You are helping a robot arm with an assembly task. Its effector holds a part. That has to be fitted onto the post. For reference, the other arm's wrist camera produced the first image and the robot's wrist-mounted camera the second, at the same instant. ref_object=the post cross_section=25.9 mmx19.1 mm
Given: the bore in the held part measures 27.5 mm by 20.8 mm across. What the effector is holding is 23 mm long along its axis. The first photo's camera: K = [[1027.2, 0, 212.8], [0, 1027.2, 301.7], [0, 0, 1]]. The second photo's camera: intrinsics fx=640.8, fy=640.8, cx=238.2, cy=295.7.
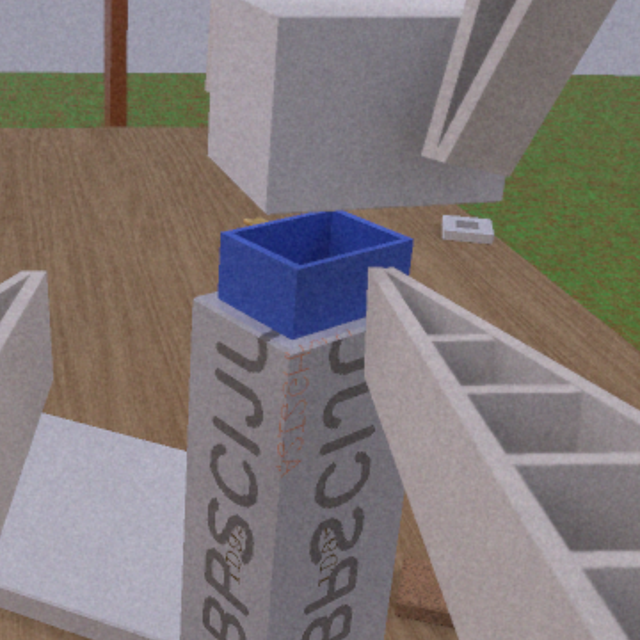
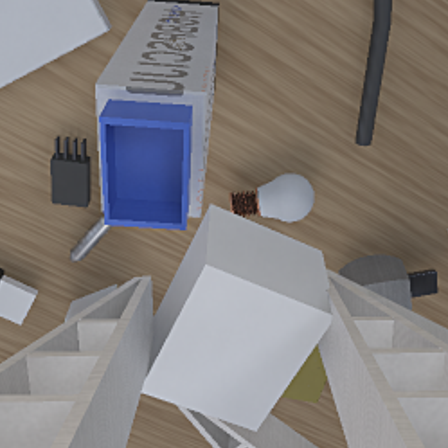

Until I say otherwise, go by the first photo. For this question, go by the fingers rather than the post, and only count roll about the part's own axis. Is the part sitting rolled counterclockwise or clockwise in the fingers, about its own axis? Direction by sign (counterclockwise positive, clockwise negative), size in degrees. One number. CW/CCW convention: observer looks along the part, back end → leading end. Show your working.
Across its leading end, its midline runs from [233, 184] to [453, 174]
Square in the fingers, that would run from [262, 200] to [420, 160]
So it's rolled about 26° clockwise
Answer: -26
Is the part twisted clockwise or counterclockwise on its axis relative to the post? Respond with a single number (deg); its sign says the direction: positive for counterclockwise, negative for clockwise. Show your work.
Across its leading end, its midline runs from [233, 184] to [453, 174]
Matched to the post, that would run from [255, 197] to [427, 162]
So it's rolled about 21° clockwise
Answer: -21
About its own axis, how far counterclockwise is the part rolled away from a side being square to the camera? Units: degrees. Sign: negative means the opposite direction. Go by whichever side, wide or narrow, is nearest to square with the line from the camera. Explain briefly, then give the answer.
Across its leading end, its midline runs from [233, 184] to [453, 174]
Square to the camera, that would run from [229, 169] to [468, 189]
So it's rolled about 25° counterclockwise
Answer: 25
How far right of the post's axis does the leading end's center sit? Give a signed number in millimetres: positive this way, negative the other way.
3.6
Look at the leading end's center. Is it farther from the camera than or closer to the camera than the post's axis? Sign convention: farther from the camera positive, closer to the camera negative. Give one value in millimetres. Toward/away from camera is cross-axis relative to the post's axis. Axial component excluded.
-26.4
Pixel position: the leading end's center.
[347, 179]
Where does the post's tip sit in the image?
[317, 235]
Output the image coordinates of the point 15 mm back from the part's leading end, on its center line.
[358, 67]
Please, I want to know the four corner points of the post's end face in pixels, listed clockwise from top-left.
[220, 232], [334, 207], [413, 239], [297, 269]
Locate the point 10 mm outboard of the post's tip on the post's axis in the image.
[322, 177]
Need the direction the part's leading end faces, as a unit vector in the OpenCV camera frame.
[-0.04, 0.91, 0.40]
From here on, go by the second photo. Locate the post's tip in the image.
[144, 176]
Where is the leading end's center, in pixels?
[233, 286]
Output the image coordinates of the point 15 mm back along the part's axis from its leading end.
[233, 328]
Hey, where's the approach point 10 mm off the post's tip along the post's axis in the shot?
[139, 195]
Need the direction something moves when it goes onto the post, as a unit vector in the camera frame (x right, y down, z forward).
[0.00, -0.56, 0.83]
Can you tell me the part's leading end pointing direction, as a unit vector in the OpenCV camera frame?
[0.00, -0.56, 0.83]
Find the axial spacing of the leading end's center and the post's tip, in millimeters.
18.0
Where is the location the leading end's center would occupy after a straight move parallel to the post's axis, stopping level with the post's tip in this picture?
[234, 245]
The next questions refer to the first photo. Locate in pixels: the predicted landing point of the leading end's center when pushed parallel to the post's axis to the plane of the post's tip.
[335, 300]
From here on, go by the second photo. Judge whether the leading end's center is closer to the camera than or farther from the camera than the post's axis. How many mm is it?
14.3 mm farther
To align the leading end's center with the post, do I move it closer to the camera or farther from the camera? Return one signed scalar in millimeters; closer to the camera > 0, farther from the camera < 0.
14.3
